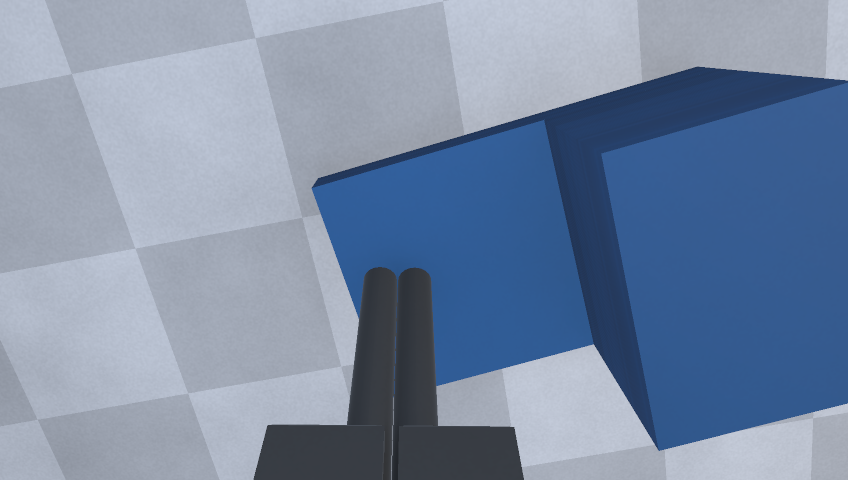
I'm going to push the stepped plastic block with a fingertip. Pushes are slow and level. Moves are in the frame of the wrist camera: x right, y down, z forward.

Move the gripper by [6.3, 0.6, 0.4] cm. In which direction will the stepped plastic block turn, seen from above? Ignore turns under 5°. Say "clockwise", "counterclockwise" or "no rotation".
counterclockwise
